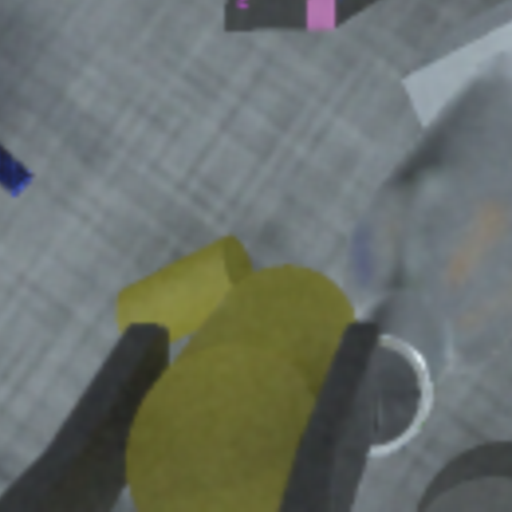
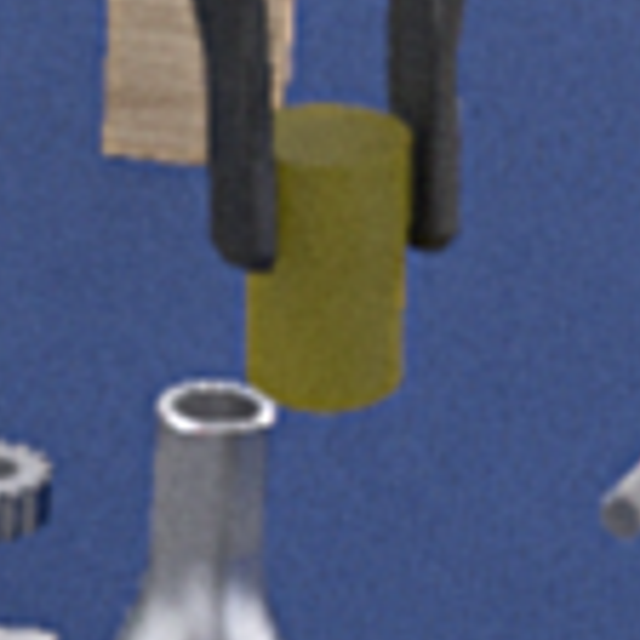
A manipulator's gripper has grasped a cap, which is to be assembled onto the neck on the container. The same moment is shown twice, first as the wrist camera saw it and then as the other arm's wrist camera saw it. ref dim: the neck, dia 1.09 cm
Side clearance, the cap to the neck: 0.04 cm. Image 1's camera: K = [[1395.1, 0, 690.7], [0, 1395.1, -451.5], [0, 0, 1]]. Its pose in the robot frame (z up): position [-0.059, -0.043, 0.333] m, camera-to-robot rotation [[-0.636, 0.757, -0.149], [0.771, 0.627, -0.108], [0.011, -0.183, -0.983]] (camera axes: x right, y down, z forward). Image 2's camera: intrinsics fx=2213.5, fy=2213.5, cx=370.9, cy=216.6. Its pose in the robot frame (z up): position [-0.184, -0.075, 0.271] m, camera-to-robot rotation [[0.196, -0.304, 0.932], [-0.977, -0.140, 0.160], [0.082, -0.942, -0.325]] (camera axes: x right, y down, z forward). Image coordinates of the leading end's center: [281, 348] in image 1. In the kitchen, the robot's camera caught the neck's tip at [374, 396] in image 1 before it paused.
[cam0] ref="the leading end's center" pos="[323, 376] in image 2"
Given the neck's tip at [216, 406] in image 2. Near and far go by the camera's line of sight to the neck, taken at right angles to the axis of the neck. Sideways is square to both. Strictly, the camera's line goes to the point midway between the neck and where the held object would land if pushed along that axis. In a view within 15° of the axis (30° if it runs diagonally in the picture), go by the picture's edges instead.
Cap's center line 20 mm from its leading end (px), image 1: [236, 428]
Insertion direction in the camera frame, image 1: [-0.01, 0.18, 0.98]
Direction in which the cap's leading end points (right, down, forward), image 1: [-0.10, 0.24, 0.97]
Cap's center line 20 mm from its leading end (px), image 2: [326, 179]
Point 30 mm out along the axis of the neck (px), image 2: [235, 101]
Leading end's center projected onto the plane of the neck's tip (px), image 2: [319, 419]
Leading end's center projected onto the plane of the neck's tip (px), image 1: [293, 331]

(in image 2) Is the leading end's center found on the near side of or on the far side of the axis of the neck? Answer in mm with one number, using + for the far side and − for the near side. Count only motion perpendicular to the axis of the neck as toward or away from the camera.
-1.4

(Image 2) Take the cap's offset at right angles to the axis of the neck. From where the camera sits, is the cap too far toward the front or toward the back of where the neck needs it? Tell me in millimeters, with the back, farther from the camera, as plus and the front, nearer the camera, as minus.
-1.4 mm

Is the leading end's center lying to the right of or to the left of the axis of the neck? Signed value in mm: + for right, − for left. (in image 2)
9.8

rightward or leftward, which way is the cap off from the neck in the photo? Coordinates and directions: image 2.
rightward

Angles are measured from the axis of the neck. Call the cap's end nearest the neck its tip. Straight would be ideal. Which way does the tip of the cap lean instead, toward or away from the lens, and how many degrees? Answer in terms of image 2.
Away from the lens, 5.2°

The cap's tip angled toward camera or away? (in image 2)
away
